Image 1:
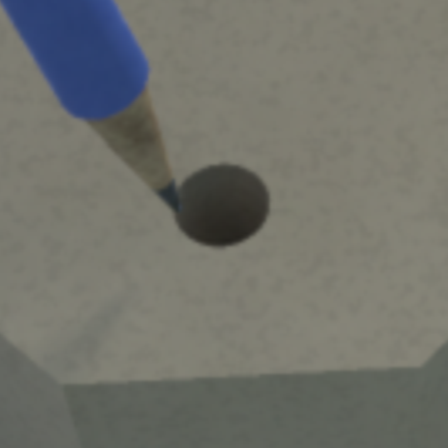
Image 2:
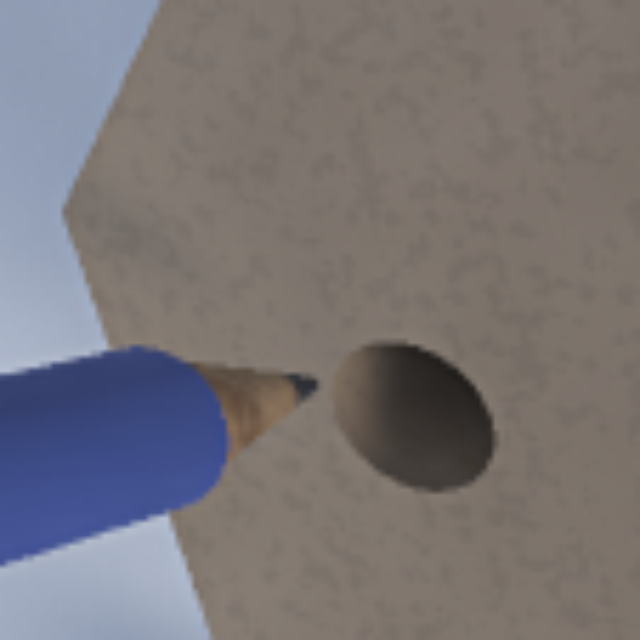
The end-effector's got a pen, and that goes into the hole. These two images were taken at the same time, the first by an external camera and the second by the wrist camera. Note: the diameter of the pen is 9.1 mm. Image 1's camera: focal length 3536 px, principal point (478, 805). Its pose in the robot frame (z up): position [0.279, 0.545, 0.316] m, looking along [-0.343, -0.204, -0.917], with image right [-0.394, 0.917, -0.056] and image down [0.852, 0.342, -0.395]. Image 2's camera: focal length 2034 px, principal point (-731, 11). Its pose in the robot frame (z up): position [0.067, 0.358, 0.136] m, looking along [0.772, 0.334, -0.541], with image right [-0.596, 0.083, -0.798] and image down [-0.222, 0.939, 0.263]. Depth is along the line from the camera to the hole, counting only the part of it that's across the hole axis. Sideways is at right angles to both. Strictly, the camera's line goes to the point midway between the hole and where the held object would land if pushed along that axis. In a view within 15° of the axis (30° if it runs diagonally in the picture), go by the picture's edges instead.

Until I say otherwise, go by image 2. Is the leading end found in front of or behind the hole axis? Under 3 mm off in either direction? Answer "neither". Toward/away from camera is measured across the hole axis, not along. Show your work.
Image 2: leading end at (311, 383), hole at (410, 416)
Image 1: leading end at (177, 209), hole at (221, 205)
Let g be the gap along the axis, d the offset away from image 2's camera, and s the offset downward in image 2
s ≈ -4.8 mm
In image 2 it looks 2.9 mm out along the axis: 0.59 g + 0.8 d + 0.02 s = 2.9
In image 1 it looks 0.5 mm out along the axis: 0.56 g - 0.79 d + 0.26 s = 0.5
Solving: g = 4.1 mm, d = 0.7 mm
Final answer: neither
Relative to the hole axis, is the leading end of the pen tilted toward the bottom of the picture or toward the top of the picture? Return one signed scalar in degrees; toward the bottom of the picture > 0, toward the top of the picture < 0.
8
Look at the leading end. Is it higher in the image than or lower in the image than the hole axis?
higher
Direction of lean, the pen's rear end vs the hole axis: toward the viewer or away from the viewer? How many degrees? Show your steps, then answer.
Leading end at (311, 383)
20 mm back along its center line: (143, 429)
If it were straight, that would be at (128, 511)
The difference has a component of 56.6 px toward the viewer
At about 13.34 px/mm, that's 56.6 / 13.34 = 4.2 mm
Its rear end leans asin(4.2 / 20) = 12° that way, so its leading end points away from the viewer
Final answer: 12° toward
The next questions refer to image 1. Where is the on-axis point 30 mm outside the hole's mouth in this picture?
(181, 26)
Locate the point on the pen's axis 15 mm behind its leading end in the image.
(121, 111)
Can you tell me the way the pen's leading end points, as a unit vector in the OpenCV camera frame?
[0.29, 0.48, 0.83]
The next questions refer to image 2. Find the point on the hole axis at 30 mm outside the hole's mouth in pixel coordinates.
(136, 623)
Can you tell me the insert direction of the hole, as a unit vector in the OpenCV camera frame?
[0.80, -0.26, 0.54]
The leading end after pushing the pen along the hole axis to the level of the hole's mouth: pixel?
(345, 360)
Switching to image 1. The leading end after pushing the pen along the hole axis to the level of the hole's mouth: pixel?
(183, 231)
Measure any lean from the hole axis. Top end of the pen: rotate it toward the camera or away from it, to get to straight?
Toward
